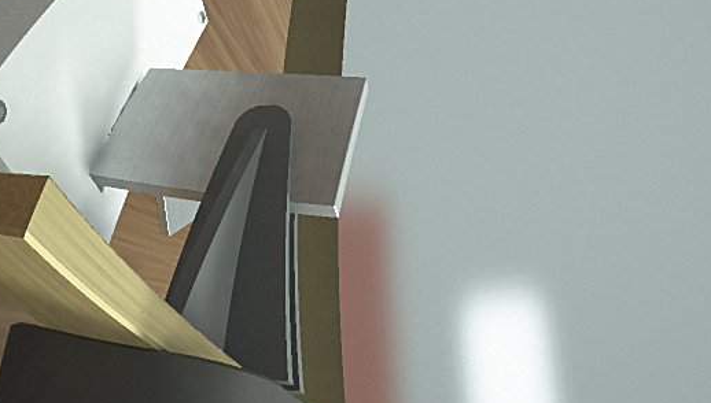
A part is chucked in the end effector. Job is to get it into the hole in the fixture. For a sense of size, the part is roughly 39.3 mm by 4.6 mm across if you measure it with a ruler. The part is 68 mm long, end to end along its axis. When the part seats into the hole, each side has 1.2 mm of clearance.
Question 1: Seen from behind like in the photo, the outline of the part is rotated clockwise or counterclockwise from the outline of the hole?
counterclockwise
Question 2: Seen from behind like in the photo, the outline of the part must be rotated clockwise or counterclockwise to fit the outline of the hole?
clockwise
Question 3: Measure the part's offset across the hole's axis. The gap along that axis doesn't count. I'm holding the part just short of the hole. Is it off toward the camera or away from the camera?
It's off toward the camera.
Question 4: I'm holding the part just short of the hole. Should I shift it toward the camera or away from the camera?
I should shift it away from the camera.
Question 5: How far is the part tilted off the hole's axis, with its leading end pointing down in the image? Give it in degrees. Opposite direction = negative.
-5
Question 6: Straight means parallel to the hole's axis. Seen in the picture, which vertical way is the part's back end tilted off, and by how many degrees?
Down, 5°
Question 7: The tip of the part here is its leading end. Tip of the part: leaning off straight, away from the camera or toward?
Away
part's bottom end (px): (122, 122)
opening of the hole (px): (122, 127)
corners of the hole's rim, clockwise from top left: (143, 71), (150, 88), (101, 192), (90, 175)
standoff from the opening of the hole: 3.8 mm
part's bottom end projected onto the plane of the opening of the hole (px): (112, 122)
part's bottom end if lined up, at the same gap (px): (132, 127)
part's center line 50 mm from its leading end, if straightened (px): (286, 119)
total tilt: 7 degrees
